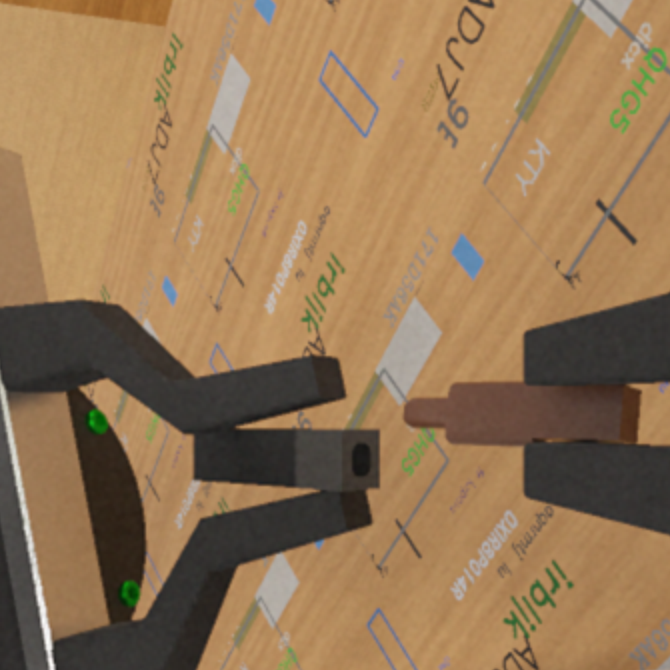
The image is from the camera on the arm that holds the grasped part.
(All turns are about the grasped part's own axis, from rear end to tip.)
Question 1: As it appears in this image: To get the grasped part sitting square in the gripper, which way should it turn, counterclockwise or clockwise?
Counterclockwise

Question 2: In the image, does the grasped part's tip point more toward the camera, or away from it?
Away
